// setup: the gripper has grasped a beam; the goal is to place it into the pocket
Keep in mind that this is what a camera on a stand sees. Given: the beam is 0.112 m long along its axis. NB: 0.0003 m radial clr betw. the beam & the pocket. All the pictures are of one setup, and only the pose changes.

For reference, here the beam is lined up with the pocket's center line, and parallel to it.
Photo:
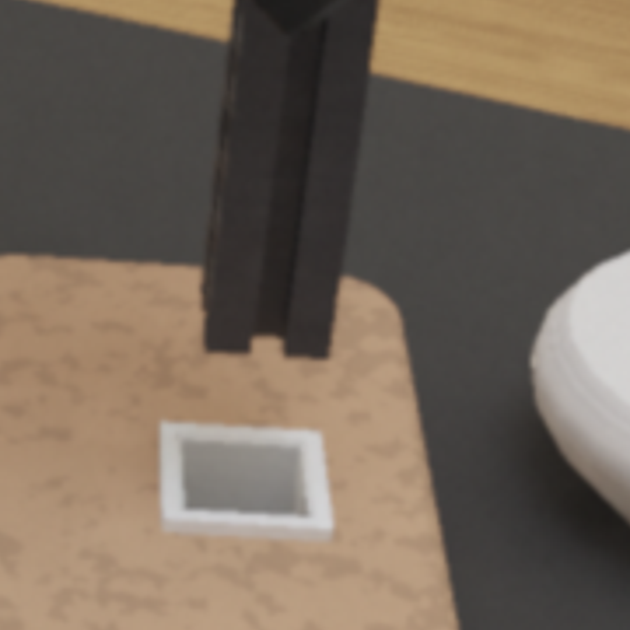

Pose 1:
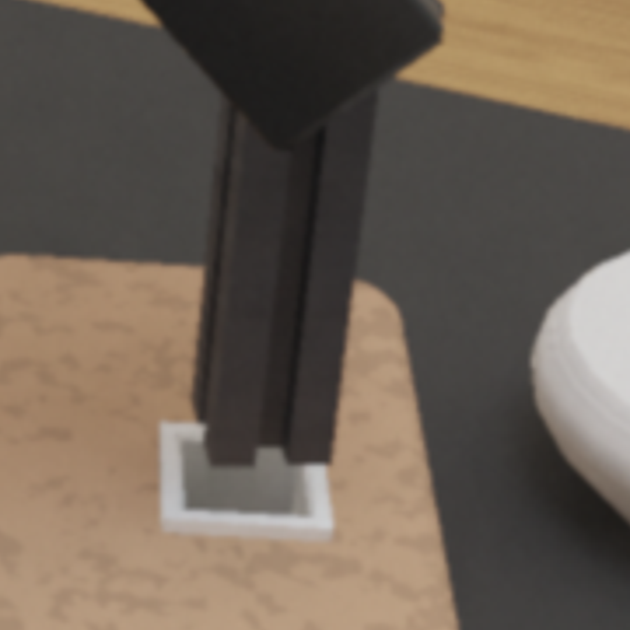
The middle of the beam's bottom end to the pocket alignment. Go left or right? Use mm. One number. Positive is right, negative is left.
-1.3

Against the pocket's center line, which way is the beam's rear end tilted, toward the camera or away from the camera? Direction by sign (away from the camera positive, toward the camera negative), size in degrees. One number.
+3

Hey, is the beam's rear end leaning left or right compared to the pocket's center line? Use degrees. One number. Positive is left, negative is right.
+1

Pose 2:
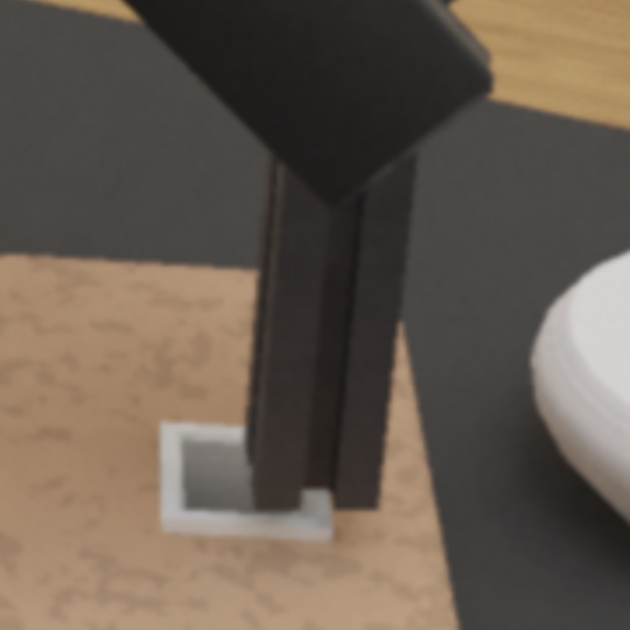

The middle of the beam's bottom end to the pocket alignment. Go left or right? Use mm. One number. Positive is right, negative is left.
-8.0

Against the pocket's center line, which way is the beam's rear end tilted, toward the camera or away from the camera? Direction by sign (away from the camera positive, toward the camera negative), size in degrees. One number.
-1

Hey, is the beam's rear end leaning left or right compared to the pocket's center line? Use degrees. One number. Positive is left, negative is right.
+2

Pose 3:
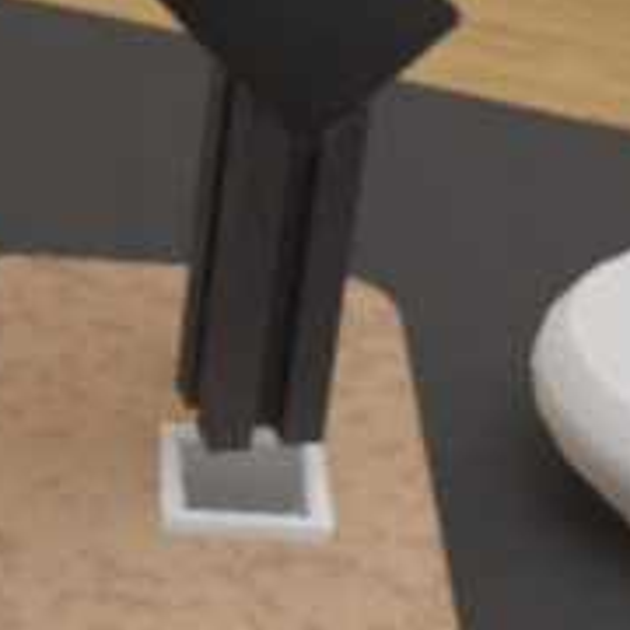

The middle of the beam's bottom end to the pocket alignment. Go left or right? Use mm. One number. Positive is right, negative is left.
+0.4

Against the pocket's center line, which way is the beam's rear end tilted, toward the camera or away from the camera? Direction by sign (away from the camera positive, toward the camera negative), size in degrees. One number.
0

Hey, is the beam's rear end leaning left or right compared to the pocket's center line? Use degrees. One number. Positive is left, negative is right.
0

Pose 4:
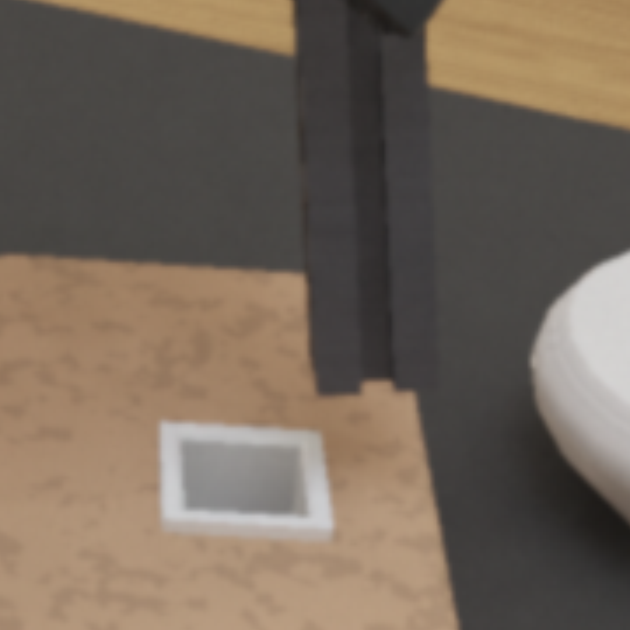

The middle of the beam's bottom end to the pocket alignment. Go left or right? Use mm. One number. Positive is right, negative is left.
-14.1

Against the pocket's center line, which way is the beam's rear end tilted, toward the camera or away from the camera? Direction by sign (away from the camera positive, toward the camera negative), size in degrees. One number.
+12

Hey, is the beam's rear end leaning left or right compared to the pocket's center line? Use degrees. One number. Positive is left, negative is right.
+10

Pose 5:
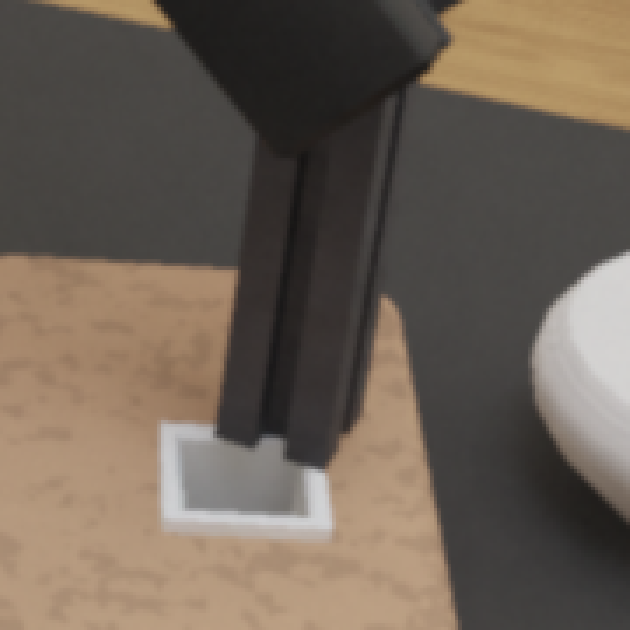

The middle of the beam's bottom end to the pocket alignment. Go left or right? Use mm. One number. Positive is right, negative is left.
-4.8

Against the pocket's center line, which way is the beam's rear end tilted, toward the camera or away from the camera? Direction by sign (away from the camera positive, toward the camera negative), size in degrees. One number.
+1

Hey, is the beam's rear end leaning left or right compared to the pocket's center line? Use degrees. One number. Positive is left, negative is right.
-1

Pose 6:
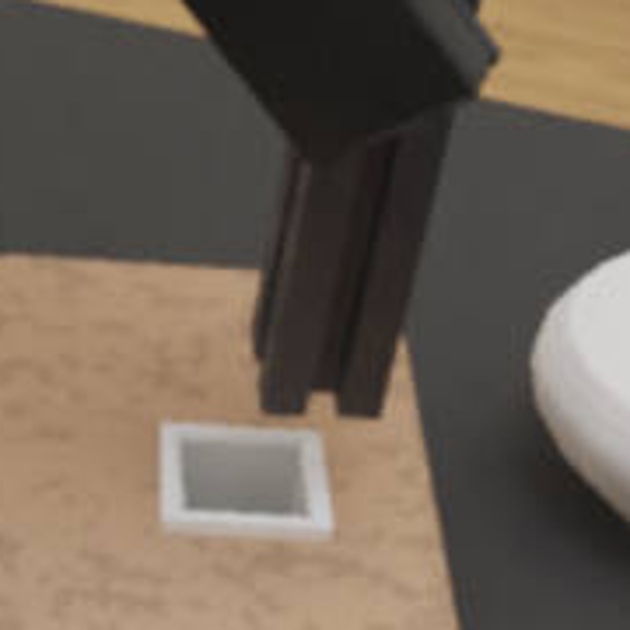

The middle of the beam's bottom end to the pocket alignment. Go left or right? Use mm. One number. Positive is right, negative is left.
-7.0

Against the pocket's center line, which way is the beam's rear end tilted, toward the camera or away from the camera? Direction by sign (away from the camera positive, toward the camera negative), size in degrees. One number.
-11

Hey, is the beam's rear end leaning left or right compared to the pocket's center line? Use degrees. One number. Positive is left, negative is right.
-3
